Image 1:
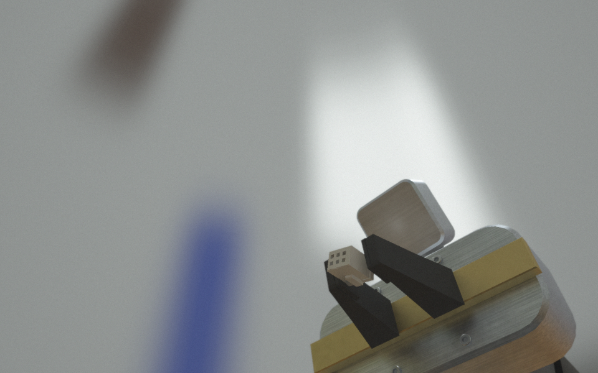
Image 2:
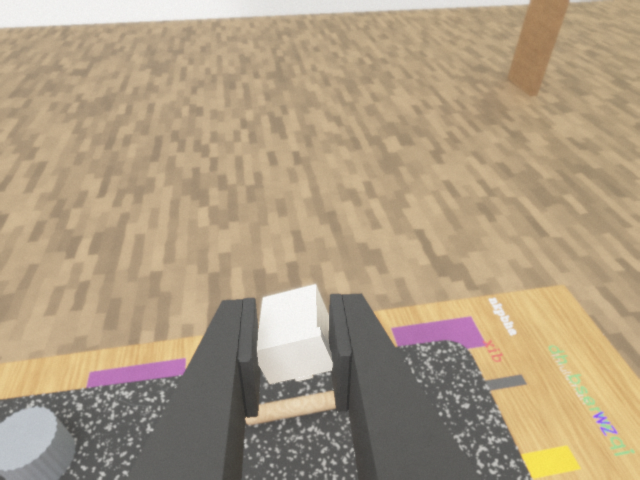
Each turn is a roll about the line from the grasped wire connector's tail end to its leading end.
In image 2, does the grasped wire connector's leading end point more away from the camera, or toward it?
Away
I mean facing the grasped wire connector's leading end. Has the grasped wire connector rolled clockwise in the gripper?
Yes
